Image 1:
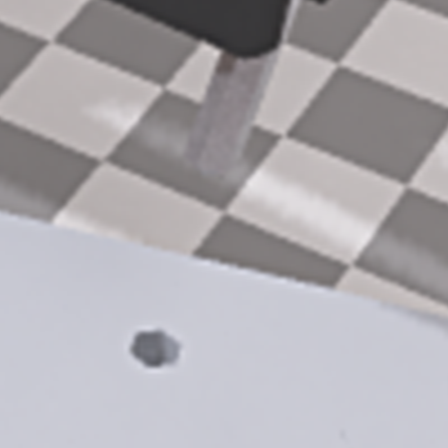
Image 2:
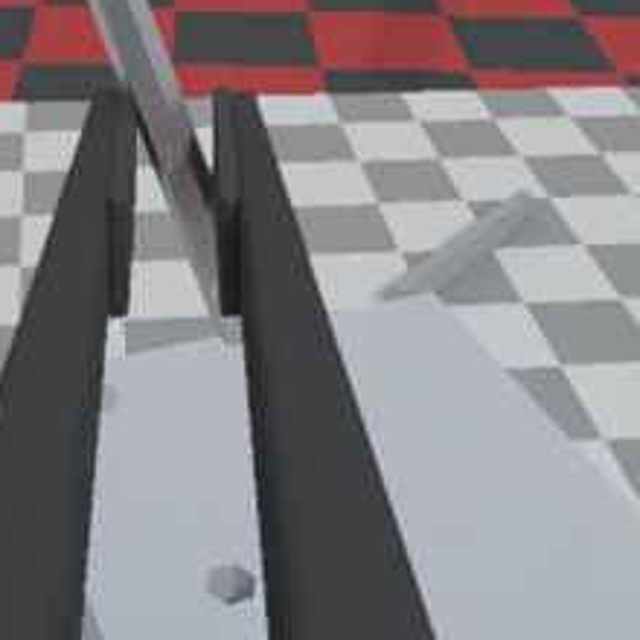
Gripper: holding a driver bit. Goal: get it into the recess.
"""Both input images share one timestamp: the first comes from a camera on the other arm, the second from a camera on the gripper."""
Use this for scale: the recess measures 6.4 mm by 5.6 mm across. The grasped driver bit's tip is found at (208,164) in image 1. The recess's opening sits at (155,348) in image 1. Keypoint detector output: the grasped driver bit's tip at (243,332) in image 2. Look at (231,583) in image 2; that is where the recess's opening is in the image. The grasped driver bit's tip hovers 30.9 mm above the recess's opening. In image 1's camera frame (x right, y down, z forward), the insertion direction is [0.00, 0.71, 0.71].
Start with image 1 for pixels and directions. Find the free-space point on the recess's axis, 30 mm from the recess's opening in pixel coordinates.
(186,154)
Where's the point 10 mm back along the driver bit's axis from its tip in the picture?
(239,80)
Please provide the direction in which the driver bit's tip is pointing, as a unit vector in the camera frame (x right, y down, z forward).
[-0.24, 0.84, 0.49]
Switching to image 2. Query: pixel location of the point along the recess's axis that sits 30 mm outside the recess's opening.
(237,355)
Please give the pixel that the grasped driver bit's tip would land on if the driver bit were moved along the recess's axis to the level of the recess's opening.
(236,563)
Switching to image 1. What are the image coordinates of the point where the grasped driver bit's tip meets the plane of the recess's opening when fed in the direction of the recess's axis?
(174,364)
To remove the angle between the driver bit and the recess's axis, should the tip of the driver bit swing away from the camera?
Yes
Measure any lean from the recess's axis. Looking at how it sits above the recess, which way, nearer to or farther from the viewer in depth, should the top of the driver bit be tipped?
Toward the viewer
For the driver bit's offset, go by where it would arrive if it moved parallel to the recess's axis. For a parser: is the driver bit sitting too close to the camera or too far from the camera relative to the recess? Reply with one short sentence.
It is too close to the camera.
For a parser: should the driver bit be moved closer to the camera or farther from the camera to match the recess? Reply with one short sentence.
It should be moved farther from the camera.
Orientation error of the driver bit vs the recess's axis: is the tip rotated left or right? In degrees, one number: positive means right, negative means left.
-10
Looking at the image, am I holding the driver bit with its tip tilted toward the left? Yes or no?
Yes
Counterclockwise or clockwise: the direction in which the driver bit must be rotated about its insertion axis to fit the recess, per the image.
counterclockwise
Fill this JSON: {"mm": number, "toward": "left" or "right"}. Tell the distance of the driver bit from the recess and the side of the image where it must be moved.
{"mm": 2.4, "toward": "left"}
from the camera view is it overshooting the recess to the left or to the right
to the right
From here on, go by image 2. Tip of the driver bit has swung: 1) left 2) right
2
